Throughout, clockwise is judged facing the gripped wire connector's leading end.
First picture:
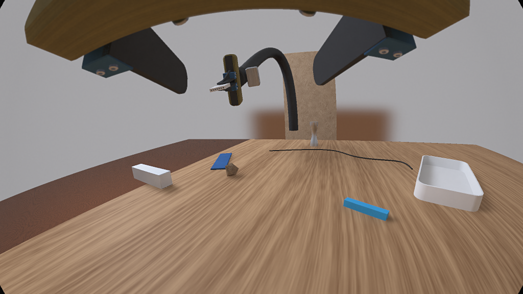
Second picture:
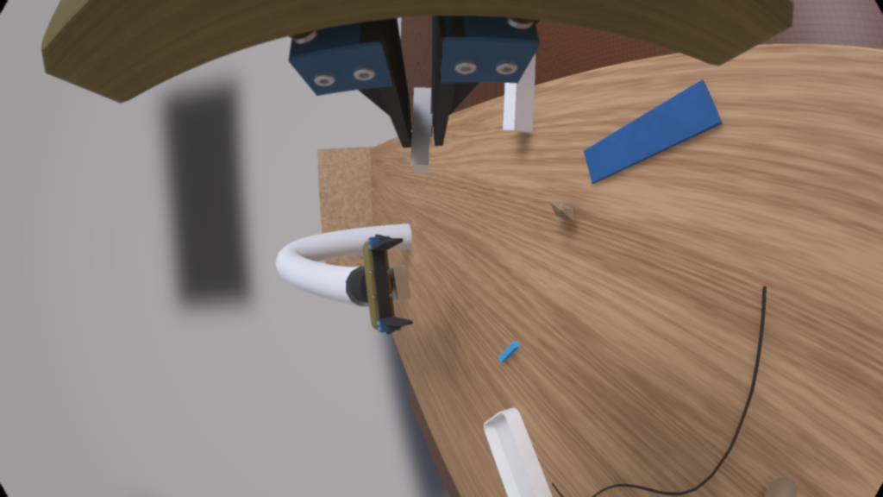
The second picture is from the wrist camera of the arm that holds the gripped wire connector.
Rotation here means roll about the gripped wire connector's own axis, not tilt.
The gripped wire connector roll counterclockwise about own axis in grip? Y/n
yes
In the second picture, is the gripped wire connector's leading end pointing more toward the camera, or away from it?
away
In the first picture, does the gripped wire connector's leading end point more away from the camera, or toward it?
toward
